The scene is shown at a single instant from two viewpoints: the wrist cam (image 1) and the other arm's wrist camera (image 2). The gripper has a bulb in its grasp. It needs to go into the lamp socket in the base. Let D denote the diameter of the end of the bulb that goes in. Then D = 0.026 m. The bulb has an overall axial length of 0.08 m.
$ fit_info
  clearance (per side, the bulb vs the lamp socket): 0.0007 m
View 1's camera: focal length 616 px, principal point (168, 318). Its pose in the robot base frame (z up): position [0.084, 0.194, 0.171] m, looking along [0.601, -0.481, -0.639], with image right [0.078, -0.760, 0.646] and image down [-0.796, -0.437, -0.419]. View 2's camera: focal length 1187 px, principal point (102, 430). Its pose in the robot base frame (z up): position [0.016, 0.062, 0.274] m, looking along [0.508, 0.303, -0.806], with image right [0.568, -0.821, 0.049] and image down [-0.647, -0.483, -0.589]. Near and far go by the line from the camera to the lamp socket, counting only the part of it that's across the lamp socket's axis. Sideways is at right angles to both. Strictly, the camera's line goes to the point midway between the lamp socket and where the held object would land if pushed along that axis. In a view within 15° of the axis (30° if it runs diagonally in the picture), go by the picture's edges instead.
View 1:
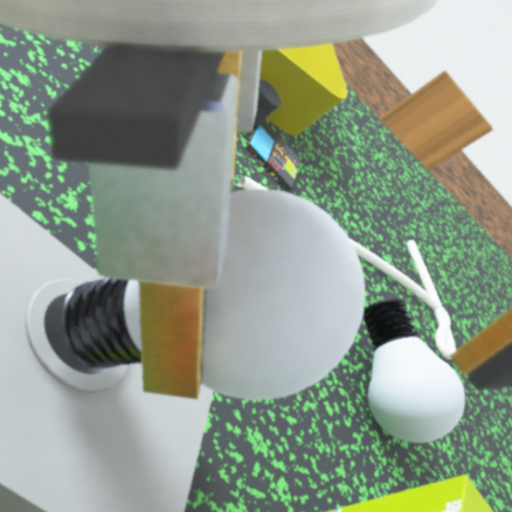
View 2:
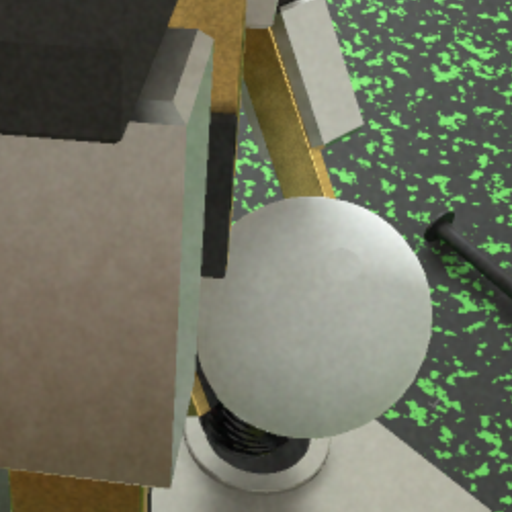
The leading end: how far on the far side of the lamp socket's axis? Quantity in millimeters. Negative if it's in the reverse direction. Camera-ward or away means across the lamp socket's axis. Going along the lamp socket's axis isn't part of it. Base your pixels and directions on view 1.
-5
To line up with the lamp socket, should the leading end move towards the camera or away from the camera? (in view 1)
away
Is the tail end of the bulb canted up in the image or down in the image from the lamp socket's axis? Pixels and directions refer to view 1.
down
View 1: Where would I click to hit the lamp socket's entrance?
(82, 332)
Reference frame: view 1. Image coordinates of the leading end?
(91, 326)
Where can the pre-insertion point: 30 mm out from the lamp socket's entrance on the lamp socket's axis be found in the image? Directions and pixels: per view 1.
(143, 289)
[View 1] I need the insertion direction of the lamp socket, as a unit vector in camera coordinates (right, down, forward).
[-0.65, 0.42, 0.64]
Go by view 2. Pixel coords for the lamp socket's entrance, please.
(257, 429)
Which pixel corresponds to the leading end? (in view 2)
(245, 411)
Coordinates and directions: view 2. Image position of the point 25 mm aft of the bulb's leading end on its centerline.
(270, 374)
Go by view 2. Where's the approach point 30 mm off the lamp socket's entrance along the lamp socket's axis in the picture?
(277, 354)
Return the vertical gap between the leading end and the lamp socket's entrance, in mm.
10
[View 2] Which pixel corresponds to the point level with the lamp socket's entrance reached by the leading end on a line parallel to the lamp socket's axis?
(240, 433)
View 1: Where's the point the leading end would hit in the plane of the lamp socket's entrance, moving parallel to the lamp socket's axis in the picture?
(72, 339)
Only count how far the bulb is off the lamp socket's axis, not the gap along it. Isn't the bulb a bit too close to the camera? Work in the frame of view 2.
Yes
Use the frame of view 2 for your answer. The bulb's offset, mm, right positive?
-4 mm
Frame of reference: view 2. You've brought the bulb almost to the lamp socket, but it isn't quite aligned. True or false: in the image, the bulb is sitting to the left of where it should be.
True
